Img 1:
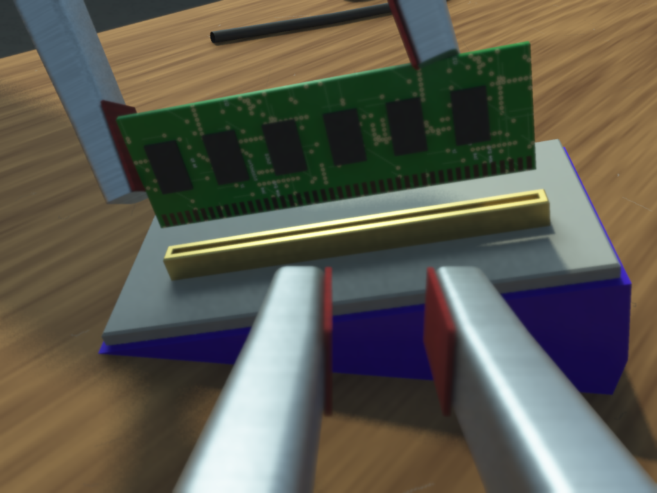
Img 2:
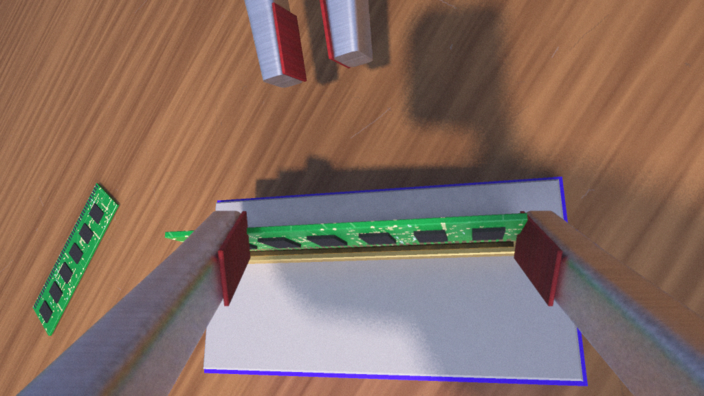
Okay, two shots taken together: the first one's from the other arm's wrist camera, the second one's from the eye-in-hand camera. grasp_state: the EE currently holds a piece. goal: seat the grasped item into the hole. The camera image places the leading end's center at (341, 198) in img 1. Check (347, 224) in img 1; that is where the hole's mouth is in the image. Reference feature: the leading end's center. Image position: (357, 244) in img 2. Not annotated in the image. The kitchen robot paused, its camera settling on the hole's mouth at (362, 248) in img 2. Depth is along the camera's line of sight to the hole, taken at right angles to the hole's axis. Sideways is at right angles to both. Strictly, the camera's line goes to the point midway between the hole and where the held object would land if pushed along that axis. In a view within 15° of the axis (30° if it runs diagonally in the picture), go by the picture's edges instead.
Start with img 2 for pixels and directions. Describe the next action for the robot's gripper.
It's lined up and straight, so guide it straight in.
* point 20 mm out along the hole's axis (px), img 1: (331, 154)
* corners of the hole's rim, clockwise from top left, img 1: (179, 248), (530, 194), (532, 199), (177, 253)
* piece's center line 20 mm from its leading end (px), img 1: (323, 124)
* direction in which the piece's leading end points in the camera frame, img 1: [0.21, 0.80, 0.56]
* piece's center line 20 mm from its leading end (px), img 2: (339, 233)
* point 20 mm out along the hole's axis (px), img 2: (346, 238)
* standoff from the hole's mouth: 8 mm
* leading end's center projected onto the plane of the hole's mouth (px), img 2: (363, 247)
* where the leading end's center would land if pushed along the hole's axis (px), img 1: (347, 225)
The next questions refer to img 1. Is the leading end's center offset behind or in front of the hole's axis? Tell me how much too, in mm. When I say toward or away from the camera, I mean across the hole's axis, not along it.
0 mm
